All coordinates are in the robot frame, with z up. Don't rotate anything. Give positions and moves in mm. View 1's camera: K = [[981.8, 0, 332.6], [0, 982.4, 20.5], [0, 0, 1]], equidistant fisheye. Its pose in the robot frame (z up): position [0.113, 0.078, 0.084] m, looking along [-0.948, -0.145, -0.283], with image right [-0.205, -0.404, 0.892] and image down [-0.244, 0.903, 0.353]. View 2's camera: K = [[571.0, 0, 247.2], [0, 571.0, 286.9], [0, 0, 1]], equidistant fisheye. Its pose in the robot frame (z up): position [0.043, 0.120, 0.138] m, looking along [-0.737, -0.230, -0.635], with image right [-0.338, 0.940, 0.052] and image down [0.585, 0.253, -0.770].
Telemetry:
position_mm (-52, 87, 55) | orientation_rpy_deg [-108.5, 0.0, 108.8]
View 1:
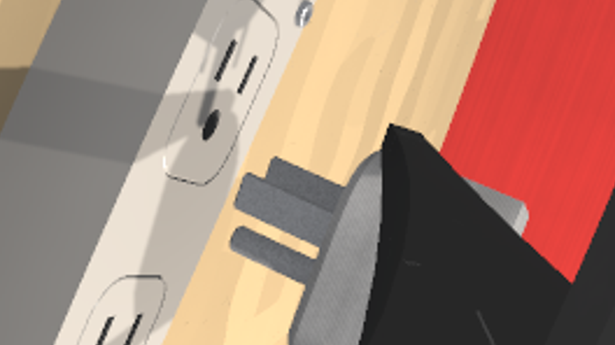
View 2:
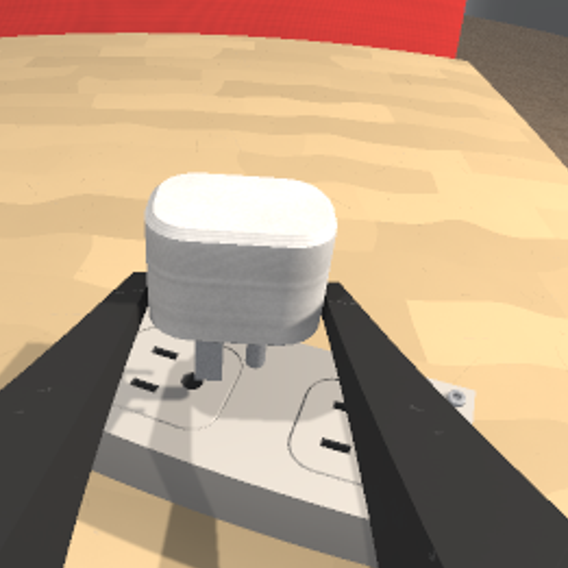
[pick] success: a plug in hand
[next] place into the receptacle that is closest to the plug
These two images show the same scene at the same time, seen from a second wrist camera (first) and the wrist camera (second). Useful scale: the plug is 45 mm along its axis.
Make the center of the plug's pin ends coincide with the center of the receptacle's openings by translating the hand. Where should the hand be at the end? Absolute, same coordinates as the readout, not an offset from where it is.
(-52, 71, 43)
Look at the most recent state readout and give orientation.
[-108.5, 0.0, 108.8]
